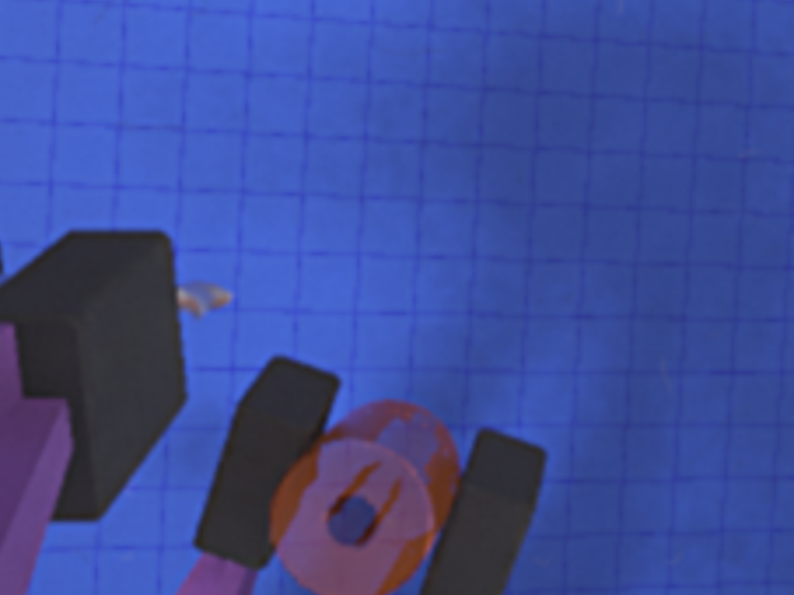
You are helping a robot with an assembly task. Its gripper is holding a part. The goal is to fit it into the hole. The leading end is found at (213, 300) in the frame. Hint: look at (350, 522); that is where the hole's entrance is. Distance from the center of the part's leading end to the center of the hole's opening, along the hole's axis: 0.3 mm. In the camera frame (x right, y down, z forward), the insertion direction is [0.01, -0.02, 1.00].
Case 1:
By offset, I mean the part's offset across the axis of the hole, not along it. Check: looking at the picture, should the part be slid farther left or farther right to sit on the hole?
Farther right
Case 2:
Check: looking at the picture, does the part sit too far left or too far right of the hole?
Too far left
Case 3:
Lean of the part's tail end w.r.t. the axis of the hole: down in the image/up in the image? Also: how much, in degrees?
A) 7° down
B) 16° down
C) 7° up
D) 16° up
C
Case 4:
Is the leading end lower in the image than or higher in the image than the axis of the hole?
Higher
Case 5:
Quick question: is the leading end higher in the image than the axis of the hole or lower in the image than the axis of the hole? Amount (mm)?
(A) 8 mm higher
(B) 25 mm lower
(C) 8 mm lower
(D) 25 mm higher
D
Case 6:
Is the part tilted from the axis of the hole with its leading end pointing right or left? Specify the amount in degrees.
5° right
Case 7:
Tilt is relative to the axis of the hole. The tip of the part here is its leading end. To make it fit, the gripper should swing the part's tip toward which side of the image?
Left
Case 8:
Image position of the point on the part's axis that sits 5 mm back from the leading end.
(195, 300)
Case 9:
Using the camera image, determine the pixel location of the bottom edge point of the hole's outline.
(350, 547)
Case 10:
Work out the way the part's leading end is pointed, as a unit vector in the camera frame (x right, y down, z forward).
[0.10, 0.10, 0.99]
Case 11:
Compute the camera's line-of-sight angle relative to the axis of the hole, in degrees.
20
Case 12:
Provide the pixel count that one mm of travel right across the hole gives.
8.8
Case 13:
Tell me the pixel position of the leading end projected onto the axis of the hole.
(349, 523)
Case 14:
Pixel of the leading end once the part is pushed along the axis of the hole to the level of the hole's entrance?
(214, 300)
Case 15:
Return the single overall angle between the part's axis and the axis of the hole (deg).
9
